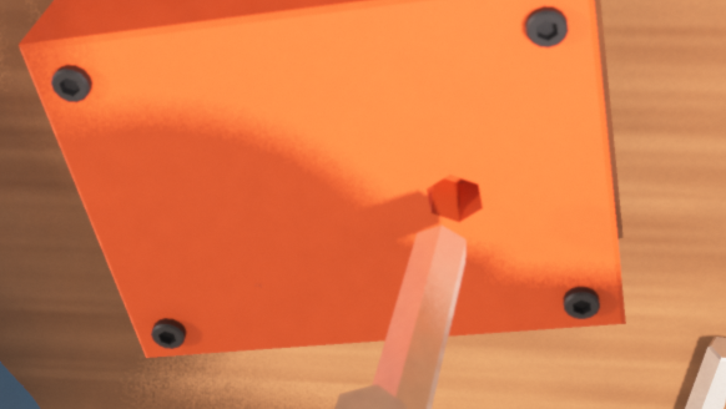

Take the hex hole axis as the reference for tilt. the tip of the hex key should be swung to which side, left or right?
left
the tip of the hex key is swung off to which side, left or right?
right
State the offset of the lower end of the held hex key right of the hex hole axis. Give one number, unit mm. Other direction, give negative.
-1.2
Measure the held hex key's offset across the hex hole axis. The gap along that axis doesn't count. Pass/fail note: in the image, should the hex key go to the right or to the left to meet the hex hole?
To the right
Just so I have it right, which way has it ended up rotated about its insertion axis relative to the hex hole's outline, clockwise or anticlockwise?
Clockwise
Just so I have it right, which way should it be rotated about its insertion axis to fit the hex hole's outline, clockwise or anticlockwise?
Anticlockwise
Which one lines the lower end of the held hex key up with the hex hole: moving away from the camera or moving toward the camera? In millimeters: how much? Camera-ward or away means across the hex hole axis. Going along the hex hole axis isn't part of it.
toward, 0.6 mm
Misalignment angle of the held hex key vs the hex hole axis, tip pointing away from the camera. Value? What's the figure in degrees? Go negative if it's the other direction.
-1
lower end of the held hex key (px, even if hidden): (441, 245)
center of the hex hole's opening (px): (454, 198)
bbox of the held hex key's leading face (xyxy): [421, 226, 463, 262]
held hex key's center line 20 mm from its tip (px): (408, 371)
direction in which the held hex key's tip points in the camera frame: [0.21, -0.51, 0.83]
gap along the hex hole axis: 8.4 mm
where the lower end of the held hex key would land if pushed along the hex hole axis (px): (444, 201)
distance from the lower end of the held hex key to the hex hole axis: 1.3 mm
